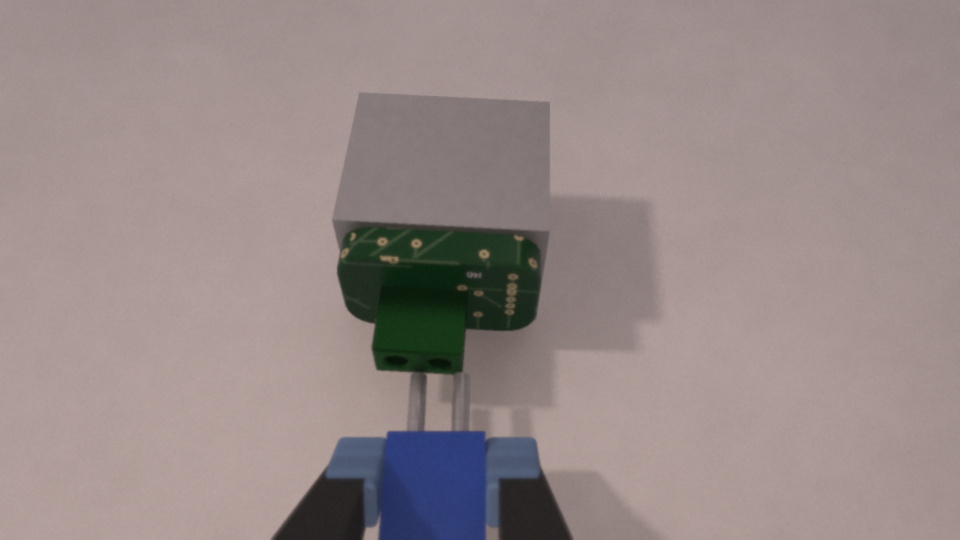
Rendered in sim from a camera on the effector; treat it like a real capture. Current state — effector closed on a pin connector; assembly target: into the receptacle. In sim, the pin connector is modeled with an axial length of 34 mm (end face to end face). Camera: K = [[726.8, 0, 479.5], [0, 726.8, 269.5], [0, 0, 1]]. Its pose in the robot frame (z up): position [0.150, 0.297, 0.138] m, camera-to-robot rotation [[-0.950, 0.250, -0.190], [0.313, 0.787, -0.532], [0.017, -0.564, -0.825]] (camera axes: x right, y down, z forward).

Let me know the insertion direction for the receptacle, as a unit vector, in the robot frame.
[-0.36, -0.93, 0.00]
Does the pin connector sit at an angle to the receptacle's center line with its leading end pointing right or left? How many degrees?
left, 3°
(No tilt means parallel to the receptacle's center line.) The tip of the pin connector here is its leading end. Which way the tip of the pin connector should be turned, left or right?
It should be turned to the right.
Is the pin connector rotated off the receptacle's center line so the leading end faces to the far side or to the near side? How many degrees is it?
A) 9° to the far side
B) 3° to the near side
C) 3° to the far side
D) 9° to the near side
C
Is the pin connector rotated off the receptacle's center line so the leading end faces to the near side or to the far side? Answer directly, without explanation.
far side
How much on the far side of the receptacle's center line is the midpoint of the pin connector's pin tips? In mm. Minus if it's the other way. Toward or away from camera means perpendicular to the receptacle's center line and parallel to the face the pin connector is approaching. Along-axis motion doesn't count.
3
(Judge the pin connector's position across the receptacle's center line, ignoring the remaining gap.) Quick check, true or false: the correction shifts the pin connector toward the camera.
True
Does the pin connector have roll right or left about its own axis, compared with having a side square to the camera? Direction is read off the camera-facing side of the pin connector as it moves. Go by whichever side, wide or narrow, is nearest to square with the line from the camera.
left
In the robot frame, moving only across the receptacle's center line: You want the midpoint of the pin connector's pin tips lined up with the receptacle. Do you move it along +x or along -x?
+x
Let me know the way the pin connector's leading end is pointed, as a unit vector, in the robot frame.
[-0.31, -0.95, -0.04]
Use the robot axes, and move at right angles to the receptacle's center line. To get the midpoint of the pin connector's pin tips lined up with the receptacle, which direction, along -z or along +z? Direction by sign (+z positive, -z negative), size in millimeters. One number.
4
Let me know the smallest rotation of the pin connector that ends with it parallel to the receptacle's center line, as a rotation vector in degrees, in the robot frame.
[-2, 1, -3]
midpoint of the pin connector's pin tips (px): (439, 376)
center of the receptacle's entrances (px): (417, 363)
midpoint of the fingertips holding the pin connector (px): (437, 456)
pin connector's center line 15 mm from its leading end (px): (437, 452)
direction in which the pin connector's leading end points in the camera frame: [0.00, -0.80, 0.60]
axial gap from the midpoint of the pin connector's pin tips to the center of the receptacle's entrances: 0 mm
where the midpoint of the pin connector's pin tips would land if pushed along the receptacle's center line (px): (440, 374)
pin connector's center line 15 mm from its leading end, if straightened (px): (432, 453)
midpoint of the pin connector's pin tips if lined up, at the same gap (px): (417, 365)
